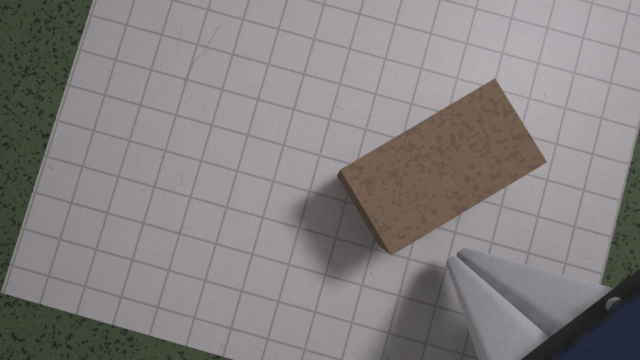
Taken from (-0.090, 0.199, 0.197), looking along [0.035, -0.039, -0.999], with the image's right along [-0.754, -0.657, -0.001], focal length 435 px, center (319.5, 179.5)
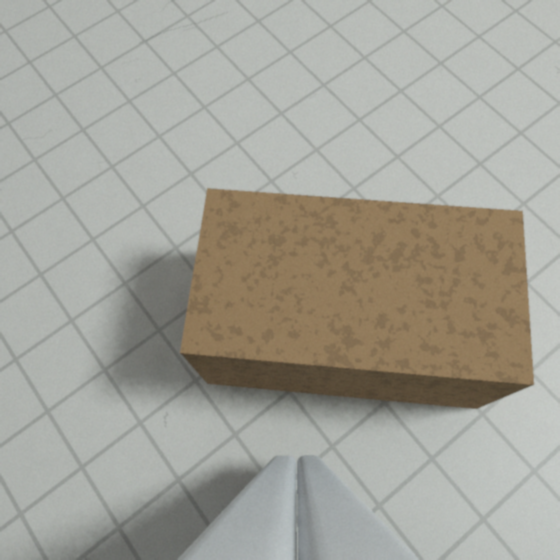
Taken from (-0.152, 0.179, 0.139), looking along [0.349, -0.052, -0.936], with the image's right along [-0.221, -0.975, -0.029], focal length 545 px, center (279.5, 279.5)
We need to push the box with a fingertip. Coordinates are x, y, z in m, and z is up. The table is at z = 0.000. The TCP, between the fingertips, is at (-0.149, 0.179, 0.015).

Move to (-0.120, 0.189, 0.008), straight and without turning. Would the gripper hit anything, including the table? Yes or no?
Yes

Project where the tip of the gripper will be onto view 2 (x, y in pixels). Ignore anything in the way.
(229, 358)
